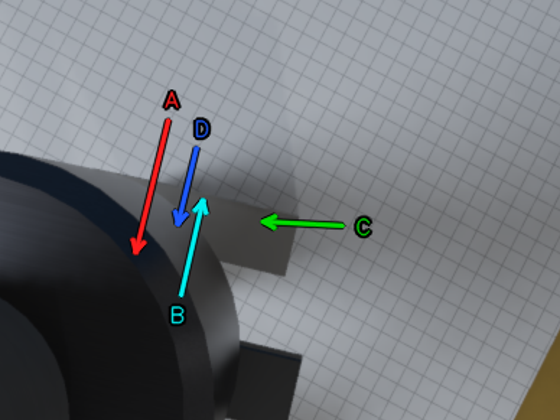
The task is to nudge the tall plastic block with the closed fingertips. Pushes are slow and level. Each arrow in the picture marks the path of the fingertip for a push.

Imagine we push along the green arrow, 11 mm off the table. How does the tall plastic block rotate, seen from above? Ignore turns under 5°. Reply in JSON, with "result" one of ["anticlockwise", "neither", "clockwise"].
{"result": "neither"}
